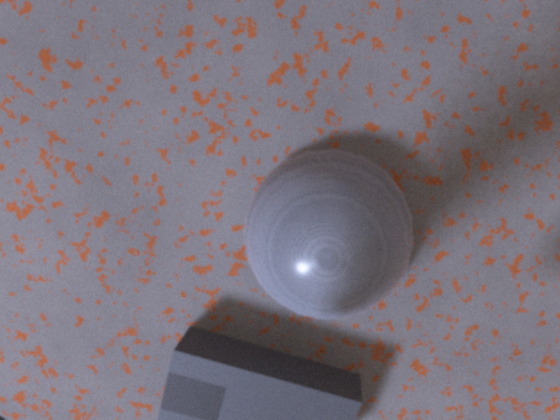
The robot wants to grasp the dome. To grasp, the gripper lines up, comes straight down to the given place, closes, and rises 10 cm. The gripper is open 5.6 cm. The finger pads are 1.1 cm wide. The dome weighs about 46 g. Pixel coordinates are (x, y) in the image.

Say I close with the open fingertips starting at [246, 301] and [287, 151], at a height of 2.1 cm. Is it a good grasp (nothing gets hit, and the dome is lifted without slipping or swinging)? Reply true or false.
false
